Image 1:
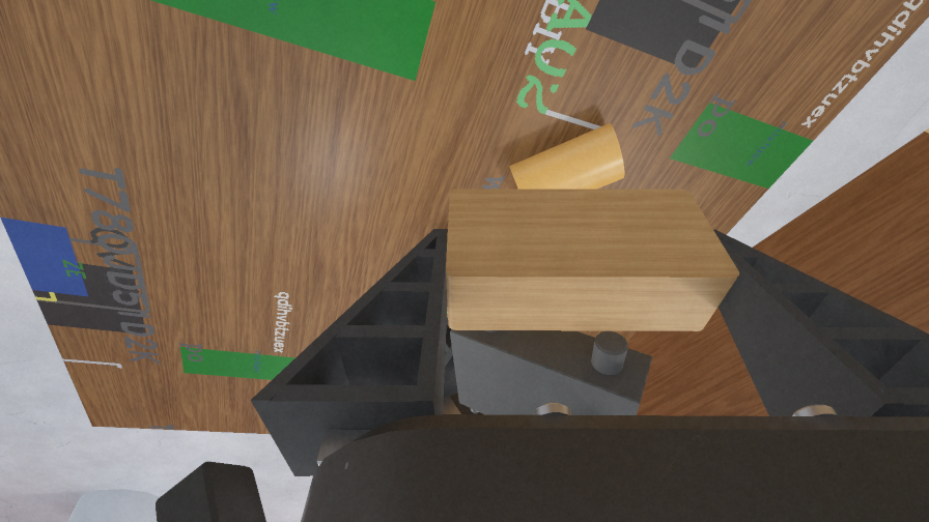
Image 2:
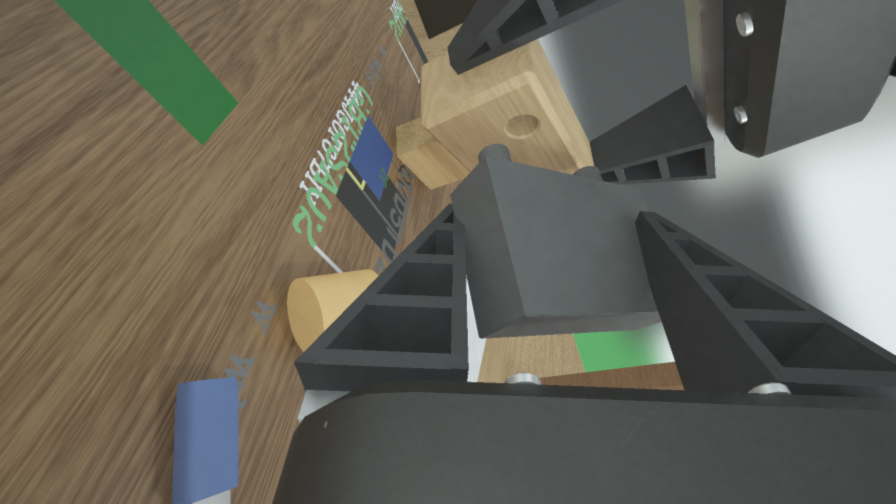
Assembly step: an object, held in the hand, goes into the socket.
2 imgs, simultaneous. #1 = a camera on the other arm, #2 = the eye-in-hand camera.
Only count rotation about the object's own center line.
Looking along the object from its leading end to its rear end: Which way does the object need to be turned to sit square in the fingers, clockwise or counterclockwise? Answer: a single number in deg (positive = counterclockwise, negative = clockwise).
-28

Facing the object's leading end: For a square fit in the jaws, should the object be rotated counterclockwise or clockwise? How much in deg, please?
28° clockwise

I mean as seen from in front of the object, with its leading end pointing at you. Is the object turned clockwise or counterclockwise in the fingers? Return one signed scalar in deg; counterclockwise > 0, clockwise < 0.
28
